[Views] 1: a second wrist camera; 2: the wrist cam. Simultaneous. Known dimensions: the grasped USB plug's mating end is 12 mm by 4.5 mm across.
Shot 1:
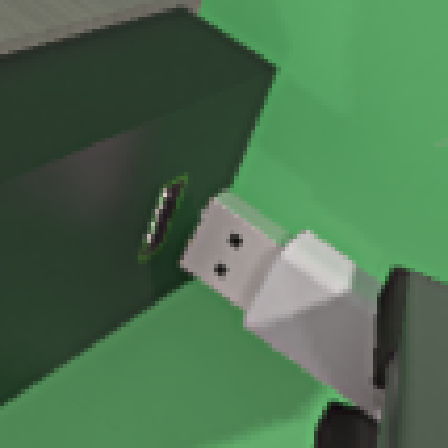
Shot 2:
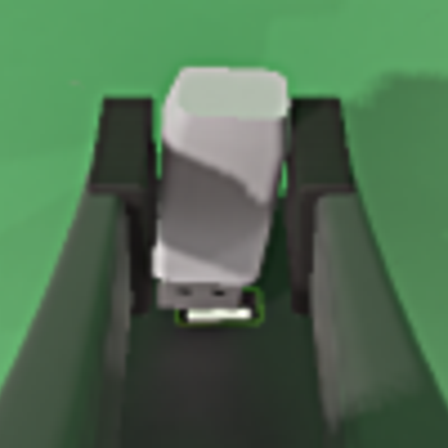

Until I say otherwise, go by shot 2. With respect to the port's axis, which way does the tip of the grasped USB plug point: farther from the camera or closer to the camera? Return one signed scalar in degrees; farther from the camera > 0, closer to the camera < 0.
-2
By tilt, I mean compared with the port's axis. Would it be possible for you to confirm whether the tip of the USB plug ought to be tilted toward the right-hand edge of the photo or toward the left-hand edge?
It ought to be tilted toward the right-hand edge.
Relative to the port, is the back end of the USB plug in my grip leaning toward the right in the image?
Yes
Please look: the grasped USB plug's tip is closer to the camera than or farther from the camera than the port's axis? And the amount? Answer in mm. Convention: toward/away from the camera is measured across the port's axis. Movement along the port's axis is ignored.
2 mm closer
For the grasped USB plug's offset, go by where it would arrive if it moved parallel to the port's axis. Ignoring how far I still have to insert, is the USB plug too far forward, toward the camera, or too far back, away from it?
It's too far forward.
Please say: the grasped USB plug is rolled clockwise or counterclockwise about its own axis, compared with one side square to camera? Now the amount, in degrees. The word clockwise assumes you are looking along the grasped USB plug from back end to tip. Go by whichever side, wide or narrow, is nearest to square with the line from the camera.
8 degrees counterclockwise
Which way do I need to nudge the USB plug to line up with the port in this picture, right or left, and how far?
Right, 3 mm
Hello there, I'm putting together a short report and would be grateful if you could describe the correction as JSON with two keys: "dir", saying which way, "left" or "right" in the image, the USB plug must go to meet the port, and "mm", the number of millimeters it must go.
{"dir": "right", "mm": 3}
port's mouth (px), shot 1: (162, 218)
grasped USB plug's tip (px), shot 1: (202, 226)
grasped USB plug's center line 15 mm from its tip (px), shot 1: (290, 288)
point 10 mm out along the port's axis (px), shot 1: (220, 256)
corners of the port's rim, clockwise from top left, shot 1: (165, 188), (185, 177), (160, 246), (140, 258)
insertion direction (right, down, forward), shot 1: [-0.83, -0.55, 0.09]
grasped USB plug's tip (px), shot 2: (198, 296)
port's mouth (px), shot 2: (219, 306)
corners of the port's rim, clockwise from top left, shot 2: (179, 293), (256, 291), (259, 319), (180, 322)
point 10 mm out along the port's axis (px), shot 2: (221, 277)
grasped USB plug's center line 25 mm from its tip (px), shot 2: (212, 210)
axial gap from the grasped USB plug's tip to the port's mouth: 6 mm
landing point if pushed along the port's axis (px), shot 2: (197, 314)
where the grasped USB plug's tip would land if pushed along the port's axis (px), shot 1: (164, 201)
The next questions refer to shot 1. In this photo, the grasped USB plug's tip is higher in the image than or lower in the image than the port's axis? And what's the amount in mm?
2 mm higher
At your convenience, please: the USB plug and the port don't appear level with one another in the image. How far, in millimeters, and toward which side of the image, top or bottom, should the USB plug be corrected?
Toward the bottom, 2 mm
